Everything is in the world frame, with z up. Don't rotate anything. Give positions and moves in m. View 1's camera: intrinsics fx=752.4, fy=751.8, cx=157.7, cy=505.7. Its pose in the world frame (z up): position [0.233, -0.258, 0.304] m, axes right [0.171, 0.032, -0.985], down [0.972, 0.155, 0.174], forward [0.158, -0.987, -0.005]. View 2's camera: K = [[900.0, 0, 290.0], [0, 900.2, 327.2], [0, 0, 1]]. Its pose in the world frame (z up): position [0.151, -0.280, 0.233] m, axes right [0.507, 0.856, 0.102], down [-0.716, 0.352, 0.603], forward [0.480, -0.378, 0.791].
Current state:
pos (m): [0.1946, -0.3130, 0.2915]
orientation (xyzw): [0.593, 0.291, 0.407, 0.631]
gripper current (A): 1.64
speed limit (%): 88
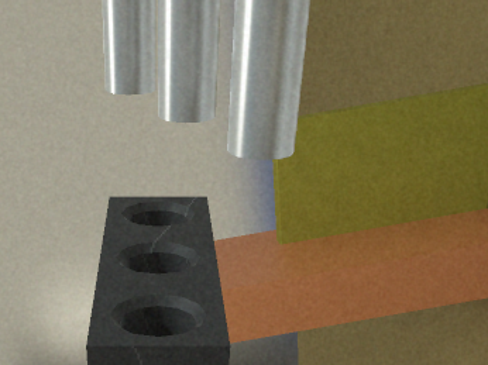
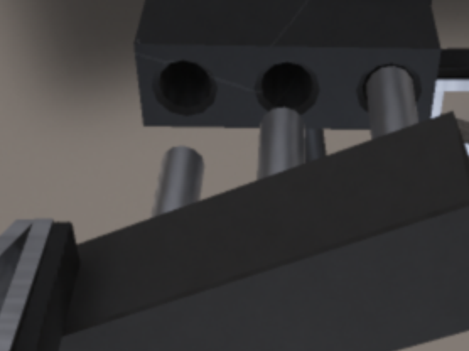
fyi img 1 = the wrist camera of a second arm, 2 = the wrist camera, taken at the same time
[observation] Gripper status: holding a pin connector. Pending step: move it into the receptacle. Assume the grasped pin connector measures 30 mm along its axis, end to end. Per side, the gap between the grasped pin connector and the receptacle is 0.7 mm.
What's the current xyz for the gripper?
[0.1946, -0.3130, 0.2915]
